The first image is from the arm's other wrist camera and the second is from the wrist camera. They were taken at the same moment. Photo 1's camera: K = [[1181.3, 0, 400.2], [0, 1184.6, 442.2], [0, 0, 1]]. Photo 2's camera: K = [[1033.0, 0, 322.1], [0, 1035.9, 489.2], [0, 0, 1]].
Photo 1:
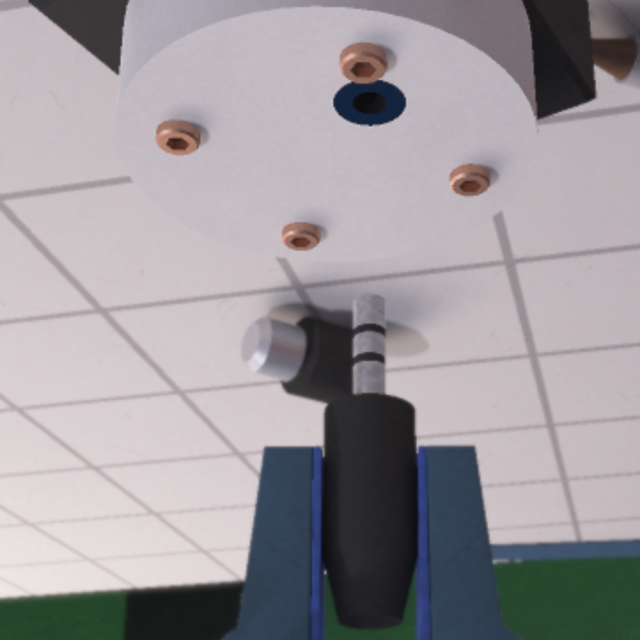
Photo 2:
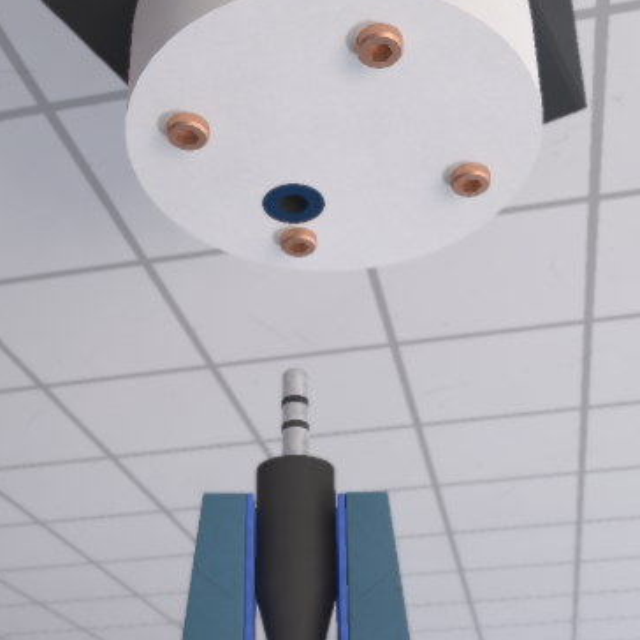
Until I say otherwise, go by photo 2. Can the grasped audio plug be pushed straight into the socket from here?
Yes. It's lined up and straight, so guide it straight in.
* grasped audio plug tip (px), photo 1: [369, 297]
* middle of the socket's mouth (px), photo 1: [369, 102]
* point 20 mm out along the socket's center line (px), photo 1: [370, 246]
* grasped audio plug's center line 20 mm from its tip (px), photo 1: [370, 463]
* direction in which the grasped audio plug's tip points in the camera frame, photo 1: [-0.01, -0.93, 0.37]
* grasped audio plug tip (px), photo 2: [295, 372]
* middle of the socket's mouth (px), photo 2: [293, 204]
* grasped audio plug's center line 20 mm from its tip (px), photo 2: [295, 515]
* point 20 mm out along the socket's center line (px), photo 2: [294, 327]
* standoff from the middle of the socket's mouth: 26.7 mm
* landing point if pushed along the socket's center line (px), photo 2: [294, 205]
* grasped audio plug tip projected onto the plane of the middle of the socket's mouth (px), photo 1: [368, 101]
